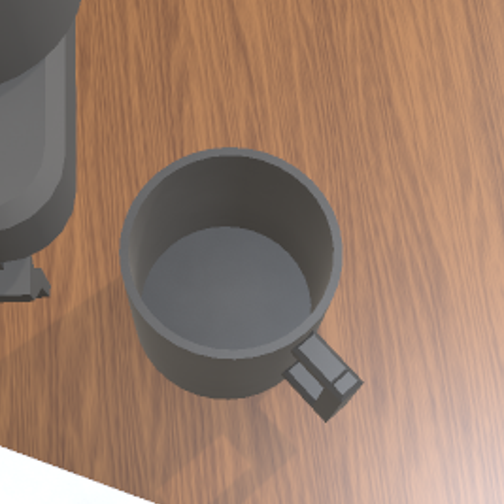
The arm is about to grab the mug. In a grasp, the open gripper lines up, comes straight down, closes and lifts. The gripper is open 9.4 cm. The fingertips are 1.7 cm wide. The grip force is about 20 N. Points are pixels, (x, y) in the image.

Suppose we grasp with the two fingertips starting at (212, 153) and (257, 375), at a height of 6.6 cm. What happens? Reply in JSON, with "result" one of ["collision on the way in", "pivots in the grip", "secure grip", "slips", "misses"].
{"result": "secure grip"}
